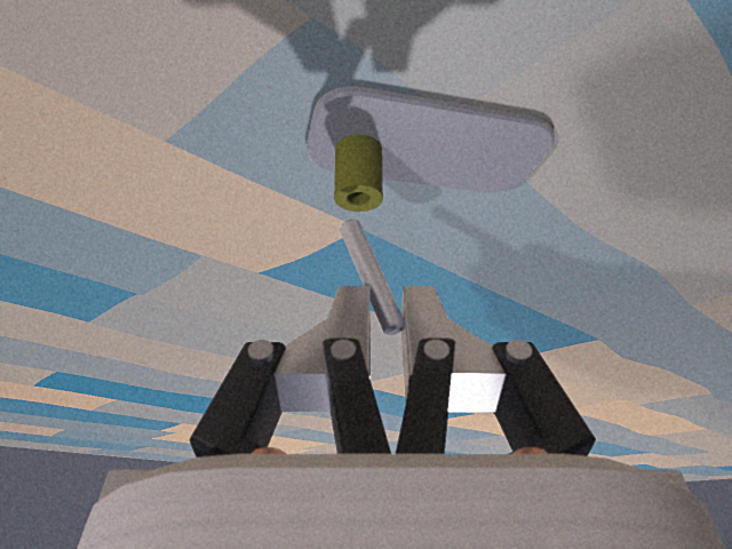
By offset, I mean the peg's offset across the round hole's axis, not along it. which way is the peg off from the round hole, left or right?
left
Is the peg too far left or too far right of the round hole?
left
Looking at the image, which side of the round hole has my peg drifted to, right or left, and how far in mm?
Left, 2.2 mm
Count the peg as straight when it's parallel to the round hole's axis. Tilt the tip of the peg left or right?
Right
